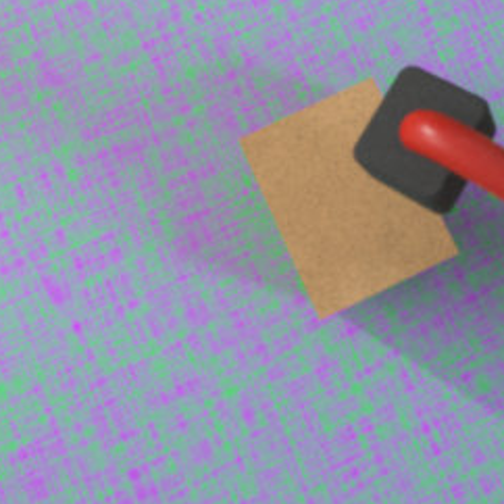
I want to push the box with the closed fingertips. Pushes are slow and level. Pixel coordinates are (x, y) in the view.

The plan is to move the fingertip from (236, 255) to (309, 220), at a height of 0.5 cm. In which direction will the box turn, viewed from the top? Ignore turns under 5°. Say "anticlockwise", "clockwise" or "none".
none
